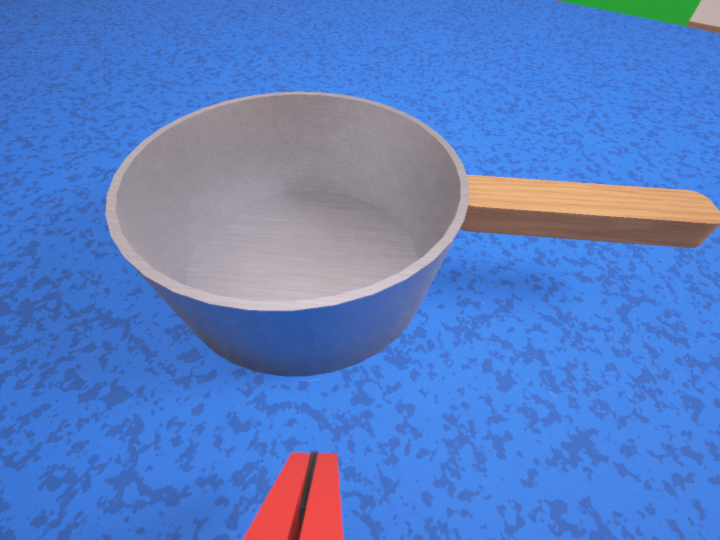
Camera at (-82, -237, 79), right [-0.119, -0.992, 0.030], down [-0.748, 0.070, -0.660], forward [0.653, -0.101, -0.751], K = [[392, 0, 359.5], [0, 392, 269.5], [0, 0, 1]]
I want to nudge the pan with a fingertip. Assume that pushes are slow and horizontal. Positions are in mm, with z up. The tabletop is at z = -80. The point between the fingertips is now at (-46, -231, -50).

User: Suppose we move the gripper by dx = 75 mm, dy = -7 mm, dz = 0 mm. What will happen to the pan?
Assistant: It slides along with almost no turn.

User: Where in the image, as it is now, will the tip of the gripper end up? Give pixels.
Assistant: (322, 276)
